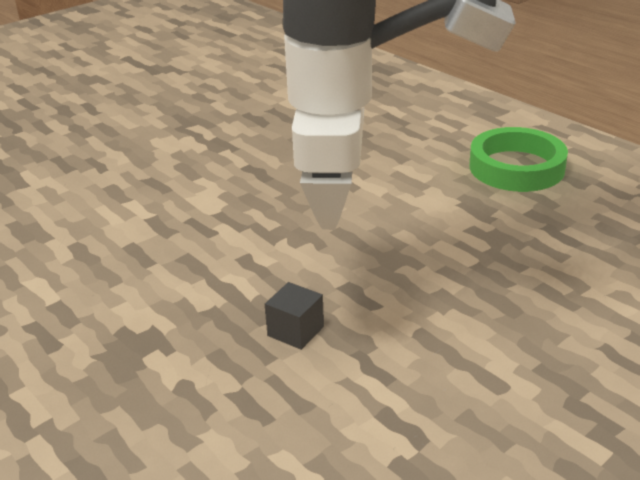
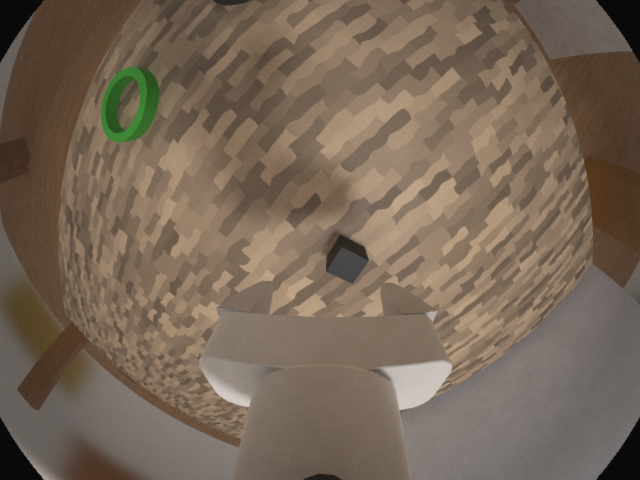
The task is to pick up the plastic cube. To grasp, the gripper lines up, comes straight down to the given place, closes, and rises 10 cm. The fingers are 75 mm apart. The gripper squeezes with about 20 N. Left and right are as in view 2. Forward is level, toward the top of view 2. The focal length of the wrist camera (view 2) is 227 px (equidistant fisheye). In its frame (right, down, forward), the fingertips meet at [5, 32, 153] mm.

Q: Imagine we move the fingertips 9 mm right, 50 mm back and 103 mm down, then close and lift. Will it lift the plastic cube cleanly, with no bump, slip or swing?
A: No

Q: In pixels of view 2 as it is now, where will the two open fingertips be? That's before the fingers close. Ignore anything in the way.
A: [303, 269] and [366, 269]
